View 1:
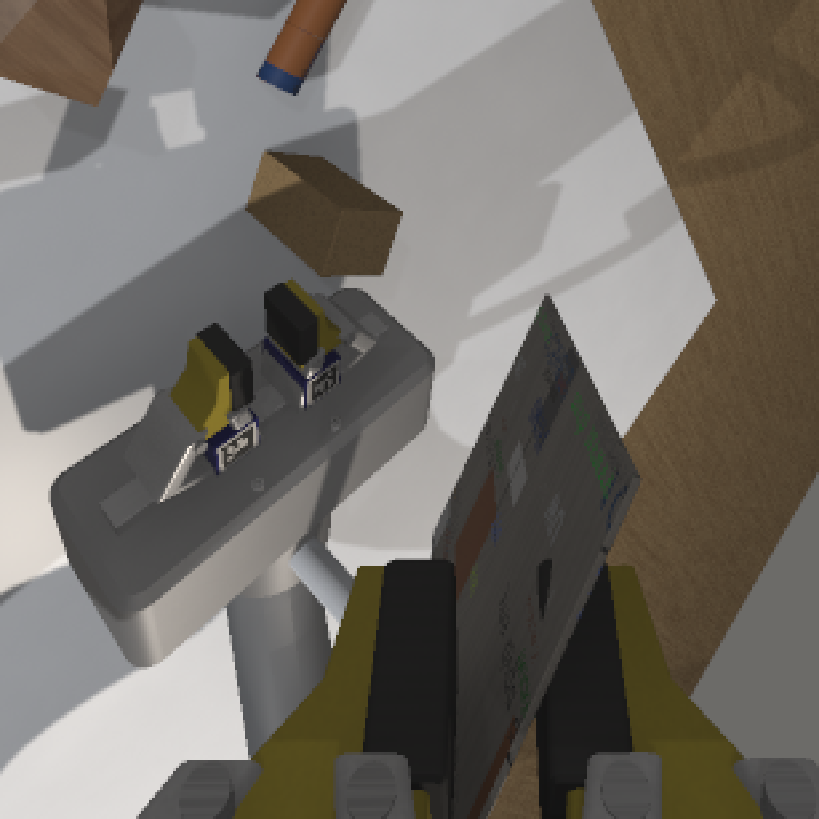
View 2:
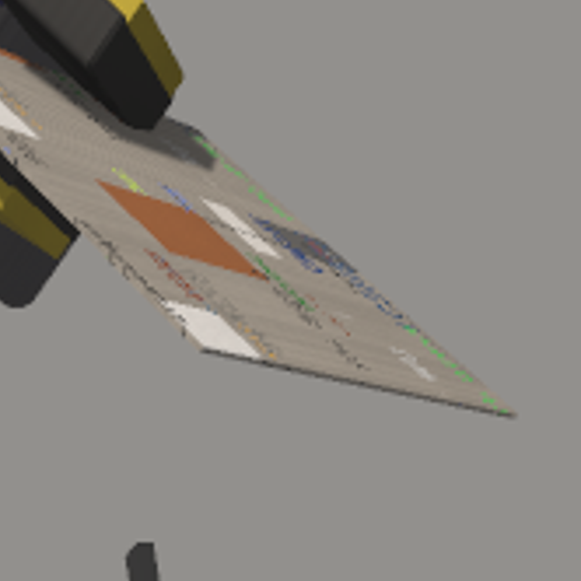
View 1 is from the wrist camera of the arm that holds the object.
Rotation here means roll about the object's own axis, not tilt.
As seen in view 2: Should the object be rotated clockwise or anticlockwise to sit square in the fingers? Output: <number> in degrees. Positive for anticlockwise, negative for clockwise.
-26
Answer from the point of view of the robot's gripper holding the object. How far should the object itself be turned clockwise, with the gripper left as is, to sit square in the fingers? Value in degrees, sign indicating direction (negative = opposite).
-26
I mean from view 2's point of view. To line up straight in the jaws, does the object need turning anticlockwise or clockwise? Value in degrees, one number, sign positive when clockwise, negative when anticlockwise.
26
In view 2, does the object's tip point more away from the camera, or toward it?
Toward
